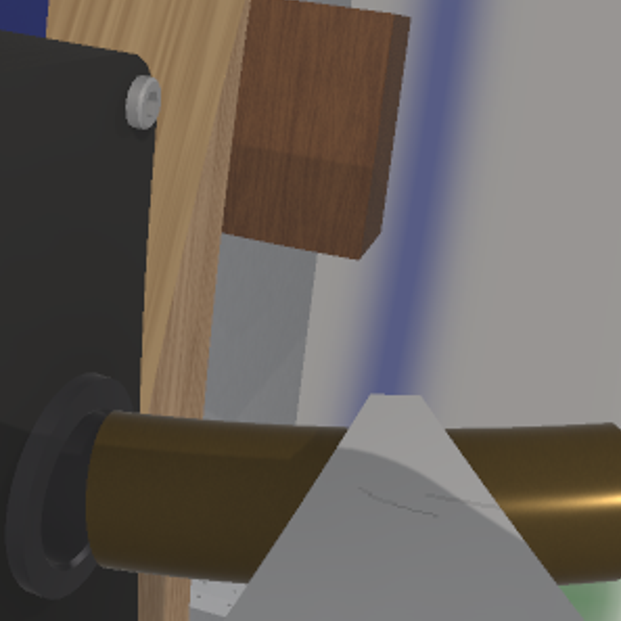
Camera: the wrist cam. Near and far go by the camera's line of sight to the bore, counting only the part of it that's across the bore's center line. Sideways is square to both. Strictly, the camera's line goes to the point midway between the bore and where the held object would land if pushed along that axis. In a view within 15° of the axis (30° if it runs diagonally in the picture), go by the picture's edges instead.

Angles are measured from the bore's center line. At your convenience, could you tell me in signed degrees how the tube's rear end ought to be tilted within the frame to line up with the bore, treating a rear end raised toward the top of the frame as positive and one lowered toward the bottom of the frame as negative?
-11°
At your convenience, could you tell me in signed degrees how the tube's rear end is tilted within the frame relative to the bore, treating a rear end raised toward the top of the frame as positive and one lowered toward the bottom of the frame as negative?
+11°
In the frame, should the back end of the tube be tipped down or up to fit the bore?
down
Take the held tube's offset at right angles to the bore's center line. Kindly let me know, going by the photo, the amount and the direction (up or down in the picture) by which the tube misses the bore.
Up, 1 mm
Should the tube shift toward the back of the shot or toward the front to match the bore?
Toward the back
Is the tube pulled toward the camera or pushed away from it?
pulled
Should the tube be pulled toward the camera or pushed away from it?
pushed
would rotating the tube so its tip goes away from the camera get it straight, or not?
yes
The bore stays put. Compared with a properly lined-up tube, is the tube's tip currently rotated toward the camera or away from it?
The tip is rotated 4° toward the camera.
